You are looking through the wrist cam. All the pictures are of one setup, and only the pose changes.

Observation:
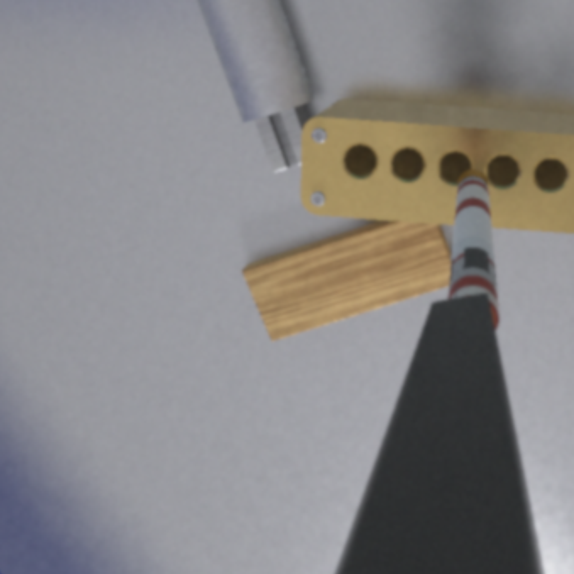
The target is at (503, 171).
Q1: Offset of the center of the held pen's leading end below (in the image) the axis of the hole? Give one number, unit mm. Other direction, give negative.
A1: +2.5

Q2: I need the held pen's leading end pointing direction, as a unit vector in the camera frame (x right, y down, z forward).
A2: [0.02, -0.27, 0.96]

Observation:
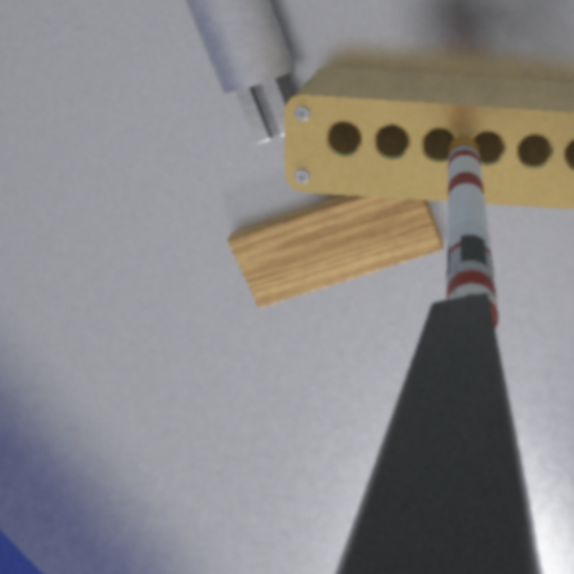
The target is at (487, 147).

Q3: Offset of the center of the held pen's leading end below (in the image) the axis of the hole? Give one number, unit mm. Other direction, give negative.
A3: -1.7

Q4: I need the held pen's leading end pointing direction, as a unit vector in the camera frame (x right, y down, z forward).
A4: [0.00, -0.36, 0.93]

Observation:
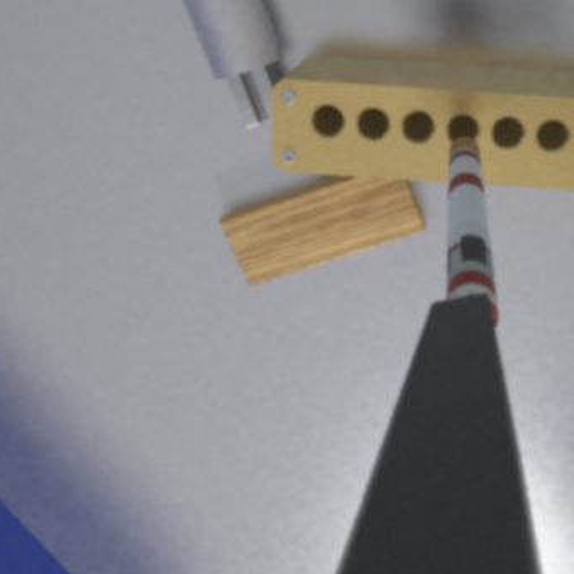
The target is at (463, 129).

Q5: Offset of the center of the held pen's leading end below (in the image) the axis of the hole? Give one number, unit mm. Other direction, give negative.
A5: +0.1

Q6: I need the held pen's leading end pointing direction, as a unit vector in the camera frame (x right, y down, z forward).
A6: [0.00, -0.35, 0.93]

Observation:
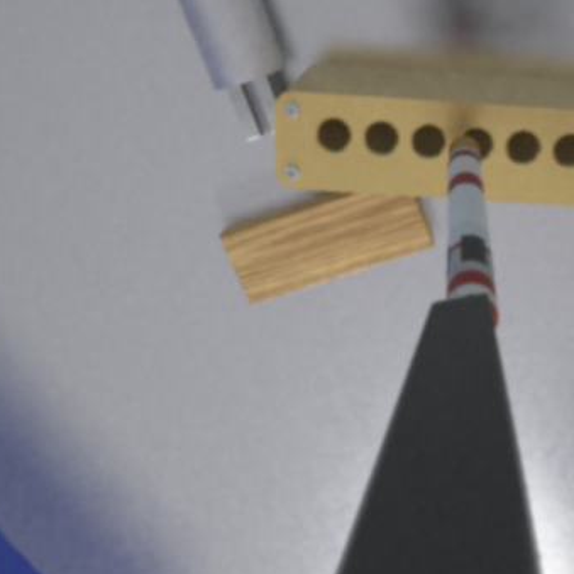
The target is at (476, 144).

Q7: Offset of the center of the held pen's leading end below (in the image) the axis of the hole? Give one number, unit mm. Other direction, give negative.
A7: -1.1

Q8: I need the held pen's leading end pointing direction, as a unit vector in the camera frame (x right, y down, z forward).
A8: [0.00, -0.36, 0.93]

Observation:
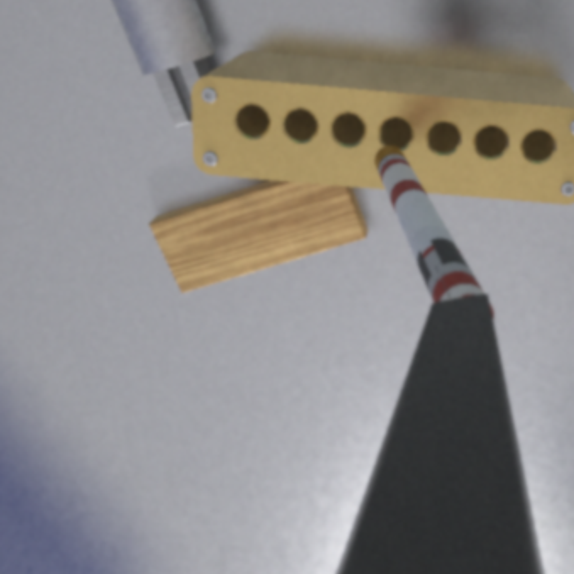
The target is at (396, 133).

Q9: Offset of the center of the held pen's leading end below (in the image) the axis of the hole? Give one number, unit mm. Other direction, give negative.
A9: +4.8

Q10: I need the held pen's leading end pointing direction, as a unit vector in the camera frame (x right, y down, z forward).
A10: [-0.19, -0.33, 0.92]

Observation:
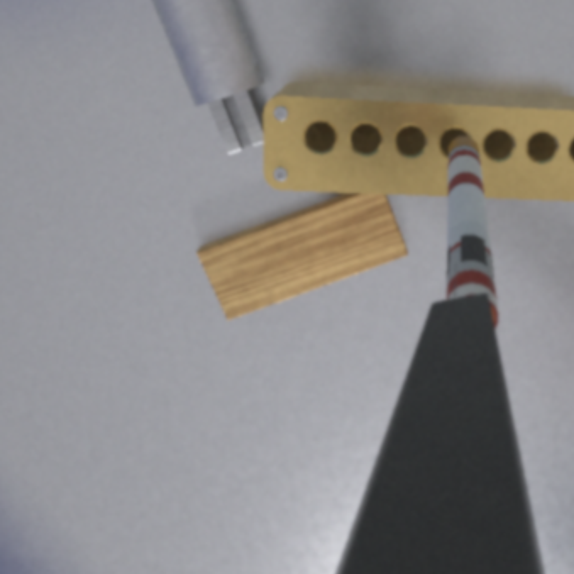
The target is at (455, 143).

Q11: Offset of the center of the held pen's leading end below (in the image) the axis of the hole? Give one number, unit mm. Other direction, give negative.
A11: -2.5

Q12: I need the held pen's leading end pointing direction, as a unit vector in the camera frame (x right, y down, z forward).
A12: [0.00, -0.36, 0.93]

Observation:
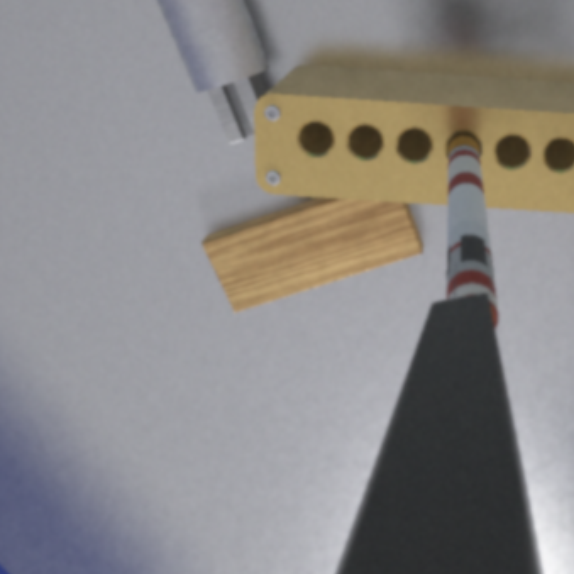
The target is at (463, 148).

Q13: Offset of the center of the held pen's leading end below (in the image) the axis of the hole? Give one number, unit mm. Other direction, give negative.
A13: 0.0

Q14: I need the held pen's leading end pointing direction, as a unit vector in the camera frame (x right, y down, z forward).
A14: [0.00, -0.36, 0.93]

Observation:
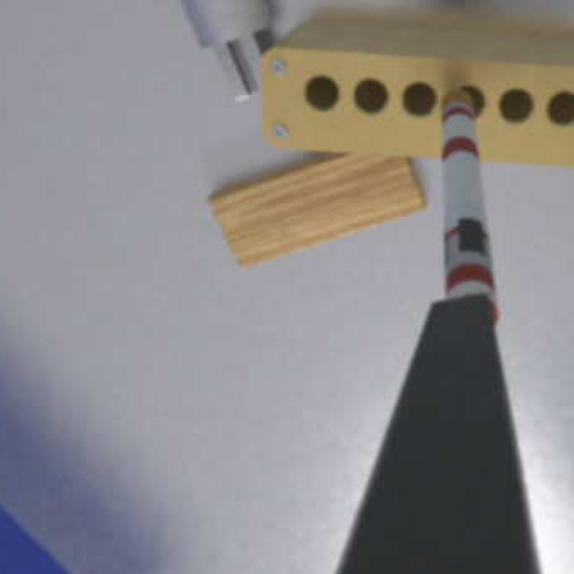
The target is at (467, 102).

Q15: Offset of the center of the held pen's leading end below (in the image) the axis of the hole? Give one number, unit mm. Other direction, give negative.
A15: -2.5

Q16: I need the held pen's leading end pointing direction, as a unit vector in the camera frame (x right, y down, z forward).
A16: [-0.02, -0.47, 0.88]
